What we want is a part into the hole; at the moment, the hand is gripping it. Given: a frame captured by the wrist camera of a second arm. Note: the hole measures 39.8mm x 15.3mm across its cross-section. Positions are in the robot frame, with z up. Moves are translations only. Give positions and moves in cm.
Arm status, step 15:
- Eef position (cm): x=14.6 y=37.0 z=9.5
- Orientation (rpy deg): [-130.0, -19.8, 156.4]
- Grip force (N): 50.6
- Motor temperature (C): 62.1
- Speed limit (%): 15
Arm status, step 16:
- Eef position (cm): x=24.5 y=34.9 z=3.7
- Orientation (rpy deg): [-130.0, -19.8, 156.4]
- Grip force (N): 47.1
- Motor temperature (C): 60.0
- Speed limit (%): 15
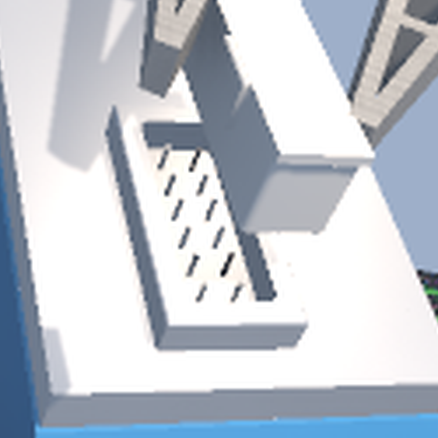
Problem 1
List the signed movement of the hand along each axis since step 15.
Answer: x=9.9 y=-2.1 z=-5.8
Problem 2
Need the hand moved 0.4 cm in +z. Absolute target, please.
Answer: x=24.5 y=34.9 z=4.1
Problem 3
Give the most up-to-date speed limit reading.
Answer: 15%
